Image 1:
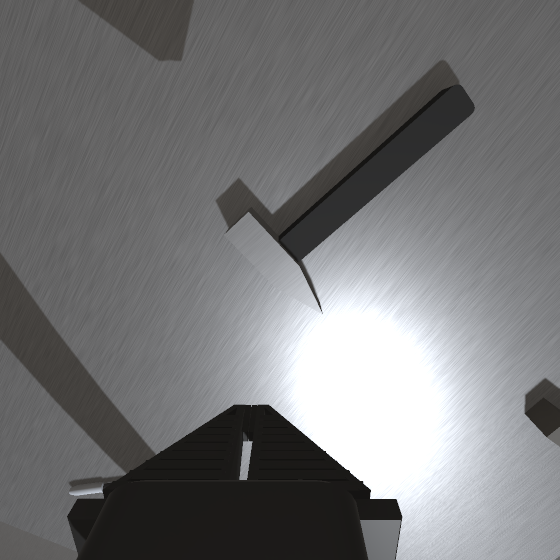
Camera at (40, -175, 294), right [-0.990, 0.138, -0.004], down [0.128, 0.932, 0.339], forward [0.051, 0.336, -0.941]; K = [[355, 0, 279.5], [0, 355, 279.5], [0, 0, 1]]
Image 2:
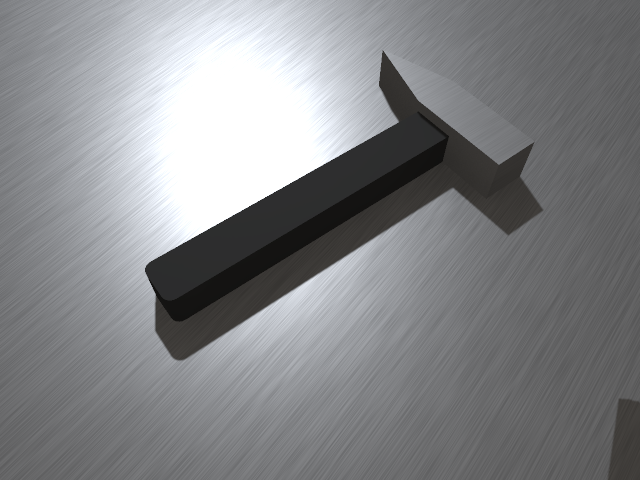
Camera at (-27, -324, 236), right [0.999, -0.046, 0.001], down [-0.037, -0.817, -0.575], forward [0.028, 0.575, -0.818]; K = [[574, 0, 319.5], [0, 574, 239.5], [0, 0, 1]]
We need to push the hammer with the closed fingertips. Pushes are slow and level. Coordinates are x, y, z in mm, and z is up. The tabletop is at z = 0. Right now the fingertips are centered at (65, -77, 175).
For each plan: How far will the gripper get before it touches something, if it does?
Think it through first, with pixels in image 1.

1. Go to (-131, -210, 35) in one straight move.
Path of the gripper's tip: (251, 409) to (542, 52)
Height above the table: 175 mm to 35 mm
Nothing is in the way.
Answer: All the way
